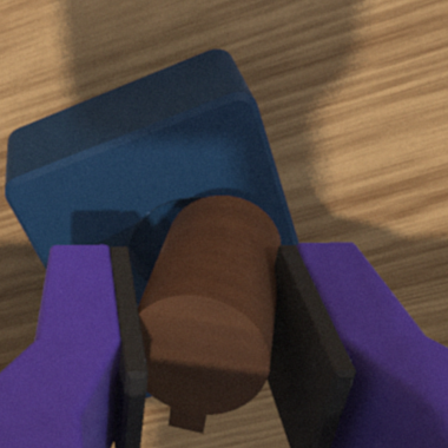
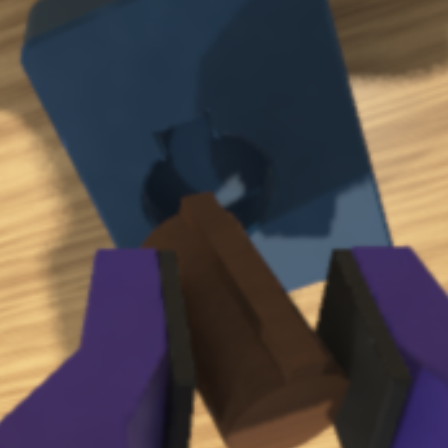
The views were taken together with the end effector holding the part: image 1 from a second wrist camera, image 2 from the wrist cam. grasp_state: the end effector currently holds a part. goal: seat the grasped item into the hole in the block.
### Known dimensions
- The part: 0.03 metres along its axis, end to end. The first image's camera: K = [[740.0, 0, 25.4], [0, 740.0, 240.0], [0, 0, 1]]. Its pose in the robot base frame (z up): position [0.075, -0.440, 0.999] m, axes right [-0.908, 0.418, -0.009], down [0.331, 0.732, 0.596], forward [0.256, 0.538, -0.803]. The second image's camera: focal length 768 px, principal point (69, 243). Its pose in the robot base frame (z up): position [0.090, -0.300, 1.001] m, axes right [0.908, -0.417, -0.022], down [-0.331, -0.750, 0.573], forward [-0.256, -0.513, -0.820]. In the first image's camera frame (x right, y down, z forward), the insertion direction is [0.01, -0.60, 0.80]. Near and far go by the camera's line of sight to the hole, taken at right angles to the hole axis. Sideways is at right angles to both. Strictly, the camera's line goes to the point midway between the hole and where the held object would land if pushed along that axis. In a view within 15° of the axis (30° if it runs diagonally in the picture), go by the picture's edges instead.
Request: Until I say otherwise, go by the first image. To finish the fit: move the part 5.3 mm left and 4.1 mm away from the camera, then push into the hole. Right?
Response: Not yet. Swing the part's tail end 14 degrees right and 16 degrees away from the camera, pivoting on its tip. Twist it 23 degrees counterclockwise, as seen from its tail end. Then make that move, and push it straight in.
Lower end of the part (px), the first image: (223, 246)
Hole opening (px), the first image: (188, 249)
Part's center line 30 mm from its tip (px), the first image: (195, 356)
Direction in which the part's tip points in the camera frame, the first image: [0.33, -0.43, 0.84]
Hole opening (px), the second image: (209, 194)
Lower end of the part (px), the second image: (188, 251)
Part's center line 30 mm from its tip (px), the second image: (289, 419)
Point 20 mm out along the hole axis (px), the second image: (229, 275)
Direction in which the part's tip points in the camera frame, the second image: [-0.30, -0.67, 0.68]
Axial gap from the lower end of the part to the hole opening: 6.7 mm
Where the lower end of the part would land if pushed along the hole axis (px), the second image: (183, 225)
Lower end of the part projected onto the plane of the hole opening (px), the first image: (214, 221)

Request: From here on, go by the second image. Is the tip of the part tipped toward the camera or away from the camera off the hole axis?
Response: Toward
